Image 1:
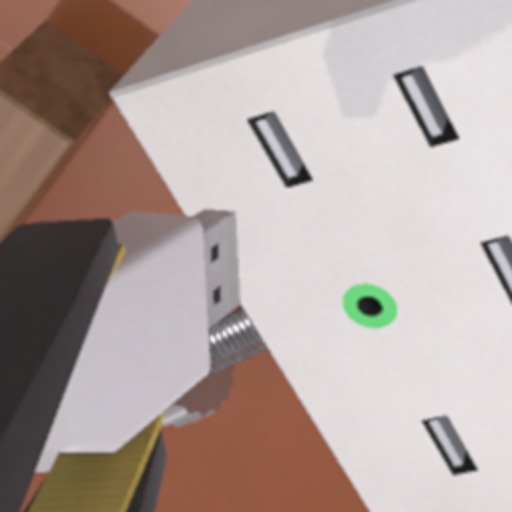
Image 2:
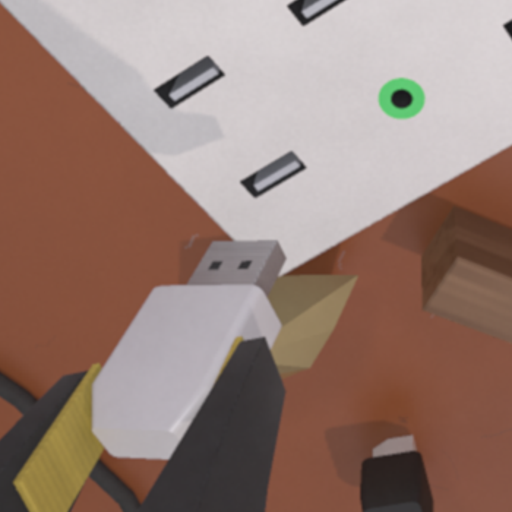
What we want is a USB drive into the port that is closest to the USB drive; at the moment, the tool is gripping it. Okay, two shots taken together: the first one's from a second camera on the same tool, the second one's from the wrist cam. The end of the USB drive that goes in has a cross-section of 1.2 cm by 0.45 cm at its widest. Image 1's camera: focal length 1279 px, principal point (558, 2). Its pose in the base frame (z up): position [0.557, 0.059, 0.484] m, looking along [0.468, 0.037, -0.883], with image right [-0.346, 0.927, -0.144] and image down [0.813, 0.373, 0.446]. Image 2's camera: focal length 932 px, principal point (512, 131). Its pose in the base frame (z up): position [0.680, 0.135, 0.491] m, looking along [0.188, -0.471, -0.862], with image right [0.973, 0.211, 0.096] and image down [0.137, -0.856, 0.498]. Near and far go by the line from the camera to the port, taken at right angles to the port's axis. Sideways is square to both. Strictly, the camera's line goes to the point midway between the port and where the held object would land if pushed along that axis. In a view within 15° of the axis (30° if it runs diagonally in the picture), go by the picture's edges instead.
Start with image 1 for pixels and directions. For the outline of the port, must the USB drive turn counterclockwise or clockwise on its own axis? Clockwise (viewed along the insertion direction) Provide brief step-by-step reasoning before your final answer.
Across its tip, its midline runs from (220, 209) to (225, 302)
Matched to the port, that would run from (206, 210) to (239, 301)
So it's rolled about 19° clockwise
=> counterclockwise

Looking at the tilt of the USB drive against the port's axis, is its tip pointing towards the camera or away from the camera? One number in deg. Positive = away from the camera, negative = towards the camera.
12

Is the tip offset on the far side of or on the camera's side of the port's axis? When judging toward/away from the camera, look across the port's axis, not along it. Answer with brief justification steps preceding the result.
Image 1: tip at (222, 256), port at (280, 150)
Image 2: tip at (250, 249), port at (273, 174)
Let g be the gap along the axis, d the offset away from image 1's camera, and s the offset to the right in image 1
s ≈ 0.8 mm
In image 1 it looks 14.5 mm out along the axis: 0.63 g + 0.78 d = 14.5
In image 2 it looks -0.9 mm across the axis (right is positive): 1.0 d + 0.09 s = -0.9
Solving: g = 24.2 mm, d = -1.0 mm
=> camera's side

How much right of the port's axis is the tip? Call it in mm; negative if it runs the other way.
0.8

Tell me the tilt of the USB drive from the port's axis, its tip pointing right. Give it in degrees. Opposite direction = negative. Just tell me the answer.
14
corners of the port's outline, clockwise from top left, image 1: (245, 118), (274, 110), (314, 181), (286, 189)
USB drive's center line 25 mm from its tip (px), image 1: (102, 338)
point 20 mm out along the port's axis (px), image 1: (226, 237)
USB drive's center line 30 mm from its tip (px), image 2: (163, 404)
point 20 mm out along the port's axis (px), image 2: (258, 239)
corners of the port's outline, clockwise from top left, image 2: (238, 181), (292, 149), (307, 168), (254, 199)
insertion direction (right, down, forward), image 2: [-0.10, -0.50, 0.86]
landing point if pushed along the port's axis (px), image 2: (269, 170)
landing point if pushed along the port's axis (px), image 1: (288, 148)

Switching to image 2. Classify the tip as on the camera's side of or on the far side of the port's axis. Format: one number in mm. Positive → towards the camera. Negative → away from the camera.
0.9
